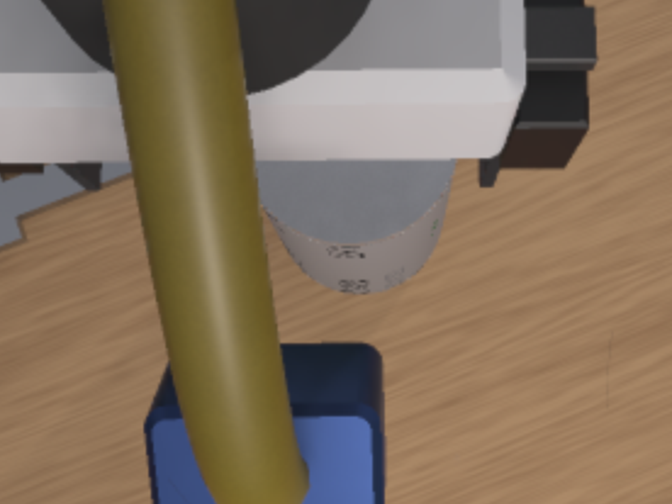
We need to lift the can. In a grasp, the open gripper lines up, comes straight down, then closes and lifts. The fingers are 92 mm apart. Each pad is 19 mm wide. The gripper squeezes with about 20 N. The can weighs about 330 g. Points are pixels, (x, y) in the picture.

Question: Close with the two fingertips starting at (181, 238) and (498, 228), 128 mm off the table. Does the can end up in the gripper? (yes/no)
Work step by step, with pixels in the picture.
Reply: Way in: clear.
Between the pads: nothing. They close 6 mm short of it.
Answer: no
